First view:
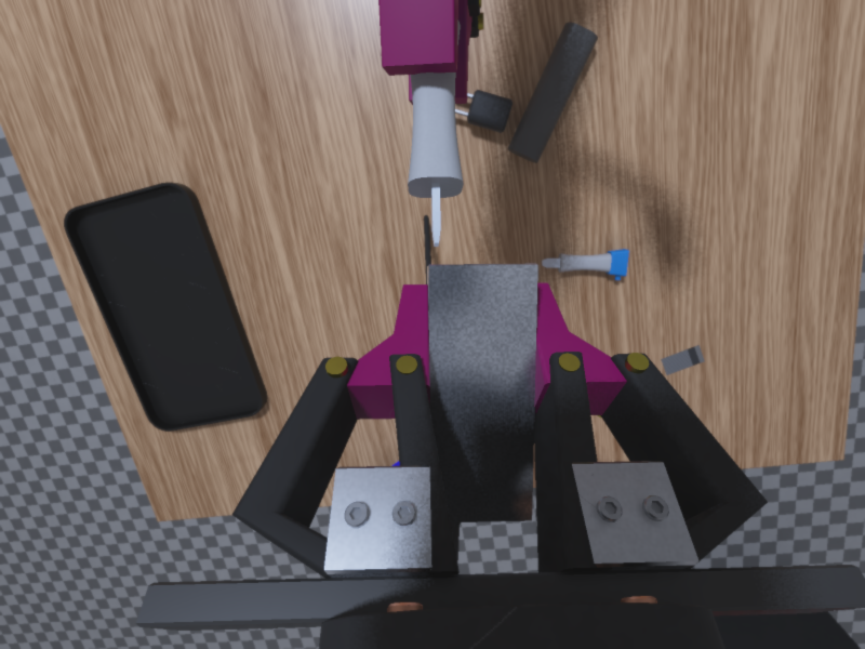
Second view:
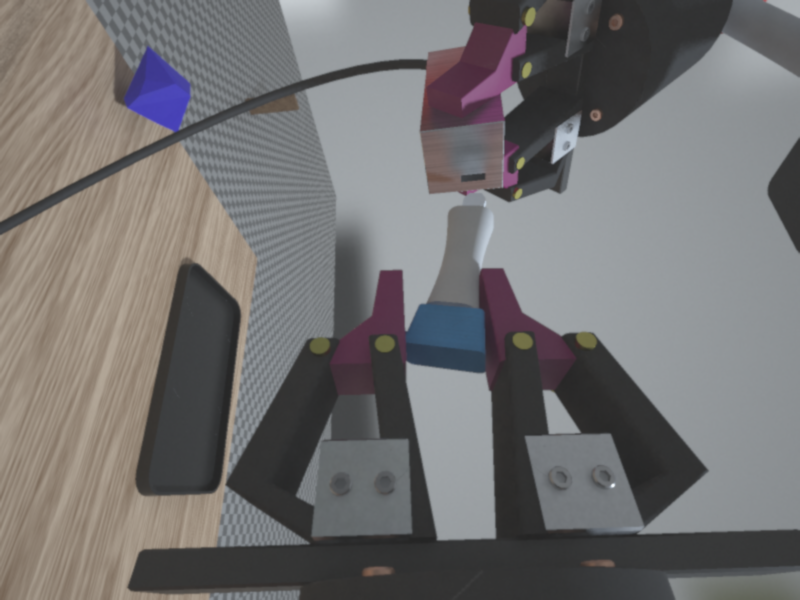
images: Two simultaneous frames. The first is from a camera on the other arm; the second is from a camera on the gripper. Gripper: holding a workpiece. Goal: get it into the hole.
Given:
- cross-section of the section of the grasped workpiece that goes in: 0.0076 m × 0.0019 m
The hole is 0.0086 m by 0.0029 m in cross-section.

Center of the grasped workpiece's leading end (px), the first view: (436, 244)
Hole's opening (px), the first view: (450, 264)
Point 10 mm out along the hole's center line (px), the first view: (450, 224)
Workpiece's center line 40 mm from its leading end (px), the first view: (433, 86)
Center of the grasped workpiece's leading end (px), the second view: (475, 194)
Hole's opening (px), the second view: (473, 177)
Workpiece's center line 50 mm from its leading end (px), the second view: (453, 308)
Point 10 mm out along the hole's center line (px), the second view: (473, 195)
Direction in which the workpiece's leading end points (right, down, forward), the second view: [0.24, -0.80, 0.56]
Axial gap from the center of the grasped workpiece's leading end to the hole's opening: 5 mm
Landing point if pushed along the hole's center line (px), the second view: (475, 185)
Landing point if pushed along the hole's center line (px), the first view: (436, 264)
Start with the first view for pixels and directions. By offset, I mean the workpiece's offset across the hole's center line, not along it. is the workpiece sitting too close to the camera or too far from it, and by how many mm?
too close to the camera, 1 mm
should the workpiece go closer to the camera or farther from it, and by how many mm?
farther from the camera, 1 mm
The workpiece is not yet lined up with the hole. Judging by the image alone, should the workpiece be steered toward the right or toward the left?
Toward the right
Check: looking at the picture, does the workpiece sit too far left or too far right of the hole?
Too far left
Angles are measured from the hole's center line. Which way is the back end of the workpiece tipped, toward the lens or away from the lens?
Away from the lens
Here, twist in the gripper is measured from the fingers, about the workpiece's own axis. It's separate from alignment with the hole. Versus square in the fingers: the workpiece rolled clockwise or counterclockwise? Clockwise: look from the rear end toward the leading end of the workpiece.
Counterclockwise
